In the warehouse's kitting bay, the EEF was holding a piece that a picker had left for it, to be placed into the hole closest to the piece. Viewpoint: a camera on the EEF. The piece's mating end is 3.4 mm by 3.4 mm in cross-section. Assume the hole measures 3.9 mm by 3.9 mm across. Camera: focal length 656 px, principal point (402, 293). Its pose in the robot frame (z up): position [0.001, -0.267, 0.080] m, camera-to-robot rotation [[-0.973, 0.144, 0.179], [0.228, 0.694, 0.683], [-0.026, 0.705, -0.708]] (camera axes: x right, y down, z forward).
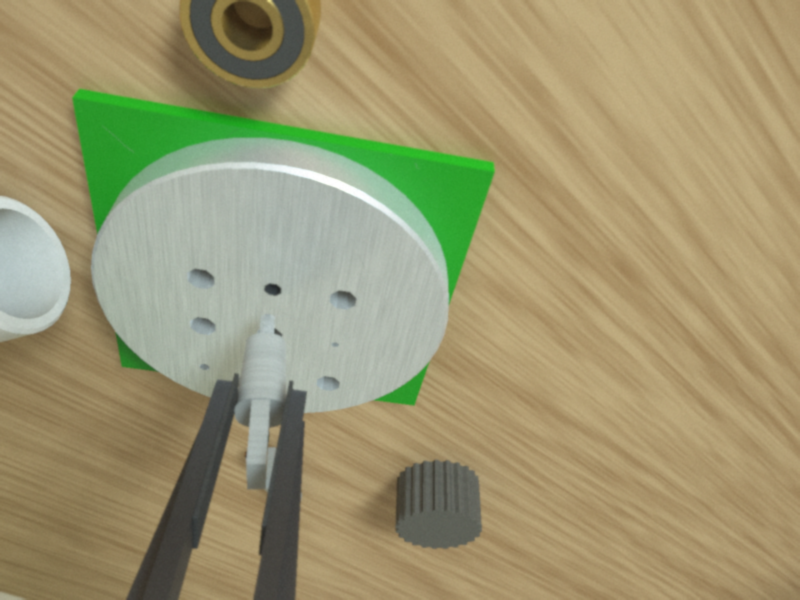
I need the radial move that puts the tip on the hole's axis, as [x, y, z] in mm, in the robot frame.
[-1.4, -3.3, 0.0]
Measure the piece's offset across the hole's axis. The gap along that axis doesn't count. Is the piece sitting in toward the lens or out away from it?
out
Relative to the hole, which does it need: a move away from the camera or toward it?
toward
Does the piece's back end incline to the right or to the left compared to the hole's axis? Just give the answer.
right
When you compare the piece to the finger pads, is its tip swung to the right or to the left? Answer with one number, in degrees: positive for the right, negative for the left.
-6.6
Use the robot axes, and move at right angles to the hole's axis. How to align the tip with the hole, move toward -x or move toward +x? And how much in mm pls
-x, 1.4 mm
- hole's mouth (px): (272, 289)
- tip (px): (267, 318)
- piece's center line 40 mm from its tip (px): (257, 462)
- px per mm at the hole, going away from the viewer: 2.8
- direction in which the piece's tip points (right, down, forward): [-0.09, -0.72, 0.69]
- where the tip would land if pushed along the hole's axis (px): (272, 299)
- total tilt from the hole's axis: 6.6°
